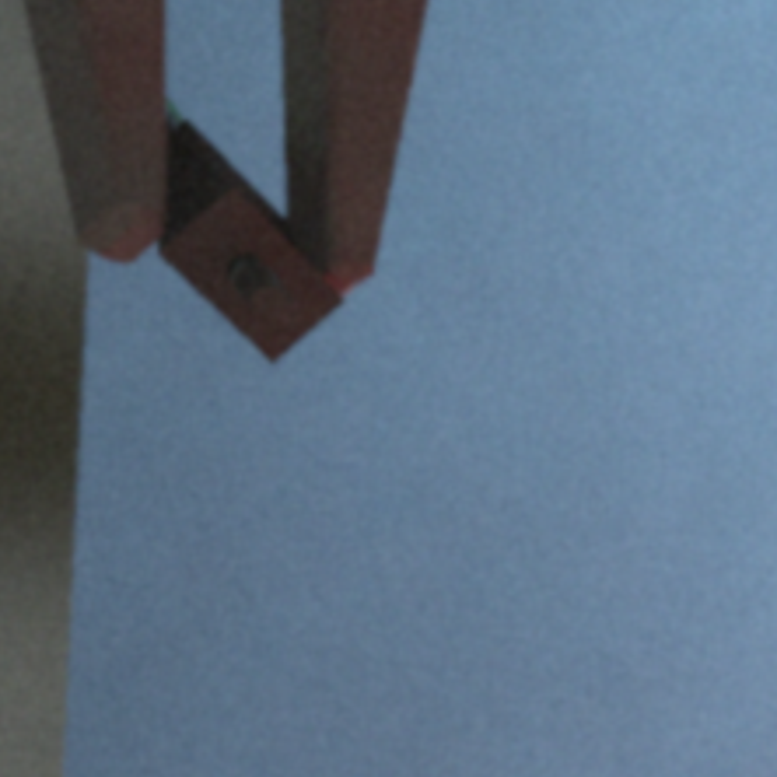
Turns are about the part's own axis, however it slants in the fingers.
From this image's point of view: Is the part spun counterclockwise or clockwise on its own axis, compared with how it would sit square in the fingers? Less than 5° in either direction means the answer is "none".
clockwise
